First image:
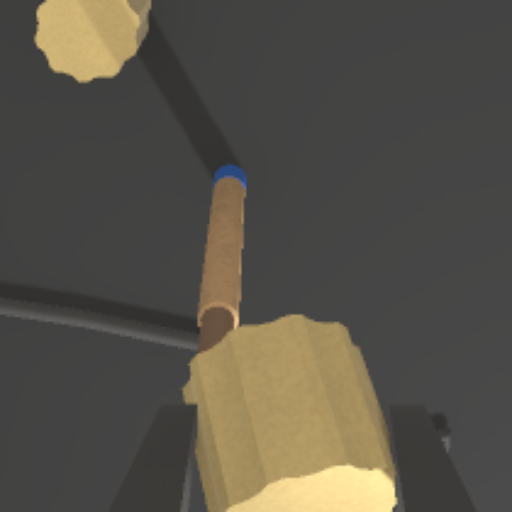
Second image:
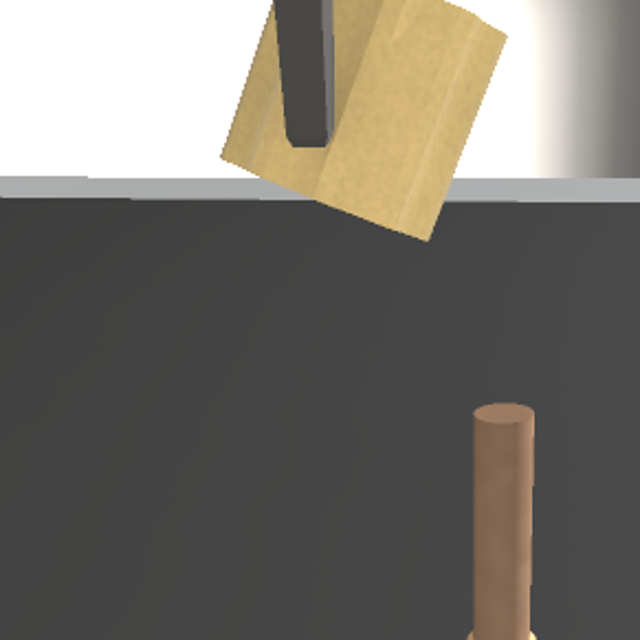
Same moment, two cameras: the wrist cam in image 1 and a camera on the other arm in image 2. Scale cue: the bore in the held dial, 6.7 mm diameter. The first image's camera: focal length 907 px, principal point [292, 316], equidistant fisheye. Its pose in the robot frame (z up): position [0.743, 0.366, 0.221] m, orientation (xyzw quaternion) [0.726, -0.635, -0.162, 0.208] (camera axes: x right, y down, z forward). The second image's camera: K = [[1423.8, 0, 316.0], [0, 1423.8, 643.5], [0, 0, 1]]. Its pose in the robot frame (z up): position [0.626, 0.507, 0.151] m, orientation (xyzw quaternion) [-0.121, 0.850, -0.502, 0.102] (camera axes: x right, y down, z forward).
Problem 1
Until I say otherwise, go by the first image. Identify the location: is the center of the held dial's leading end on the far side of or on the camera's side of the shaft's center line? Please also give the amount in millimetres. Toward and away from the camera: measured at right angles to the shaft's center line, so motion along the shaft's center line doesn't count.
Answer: 21 mm to the camera's side

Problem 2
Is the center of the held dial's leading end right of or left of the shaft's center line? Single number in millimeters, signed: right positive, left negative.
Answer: 9

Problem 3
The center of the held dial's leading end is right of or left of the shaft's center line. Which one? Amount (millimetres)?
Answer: 9 mm right

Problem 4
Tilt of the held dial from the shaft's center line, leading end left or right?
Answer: Left

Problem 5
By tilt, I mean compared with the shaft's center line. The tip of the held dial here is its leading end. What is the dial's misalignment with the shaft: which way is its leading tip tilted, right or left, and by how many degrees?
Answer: Left, 13.6 degrees

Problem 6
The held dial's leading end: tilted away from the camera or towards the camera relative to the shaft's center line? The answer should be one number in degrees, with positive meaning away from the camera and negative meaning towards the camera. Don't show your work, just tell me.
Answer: -21.5

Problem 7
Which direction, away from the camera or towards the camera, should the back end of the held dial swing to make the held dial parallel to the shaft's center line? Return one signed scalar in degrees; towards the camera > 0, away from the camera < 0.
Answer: 21.5
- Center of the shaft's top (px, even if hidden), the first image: [211, 404]
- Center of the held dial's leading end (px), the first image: [271, 372]
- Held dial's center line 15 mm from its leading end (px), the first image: [298, 468]
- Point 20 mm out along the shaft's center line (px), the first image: [205, 483]
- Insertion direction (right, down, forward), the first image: [-0.03, -0.51, 0.86]
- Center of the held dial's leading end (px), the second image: [325, 199]
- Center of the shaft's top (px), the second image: [504, 413]
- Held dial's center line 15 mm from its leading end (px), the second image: [375, 59]
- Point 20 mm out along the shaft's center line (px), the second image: [506, 222]
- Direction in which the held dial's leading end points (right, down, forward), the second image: [-0.35, 0.88, 0.31]
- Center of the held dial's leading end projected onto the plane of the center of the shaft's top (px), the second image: [333, 382]
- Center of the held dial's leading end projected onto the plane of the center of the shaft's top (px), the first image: [270, 297]
